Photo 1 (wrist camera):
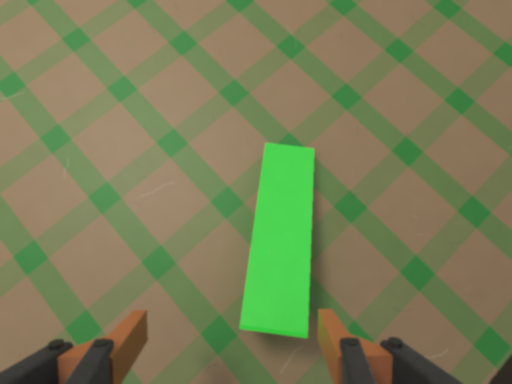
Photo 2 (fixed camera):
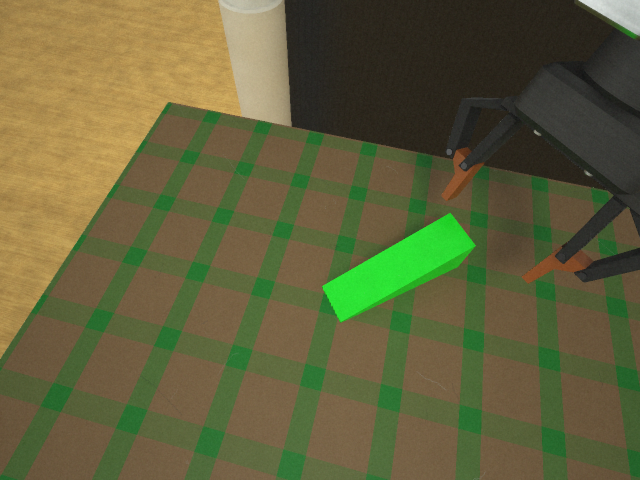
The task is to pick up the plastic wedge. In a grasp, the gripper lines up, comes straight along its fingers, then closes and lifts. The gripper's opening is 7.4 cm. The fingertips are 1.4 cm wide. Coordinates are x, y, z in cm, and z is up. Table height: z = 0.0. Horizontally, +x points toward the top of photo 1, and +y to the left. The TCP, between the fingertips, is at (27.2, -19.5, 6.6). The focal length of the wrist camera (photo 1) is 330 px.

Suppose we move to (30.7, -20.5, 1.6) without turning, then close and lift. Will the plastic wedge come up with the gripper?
Yes

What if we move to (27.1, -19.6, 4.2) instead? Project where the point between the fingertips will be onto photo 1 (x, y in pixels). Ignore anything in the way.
(237, 321)

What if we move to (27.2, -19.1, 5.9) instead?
(224, 325)
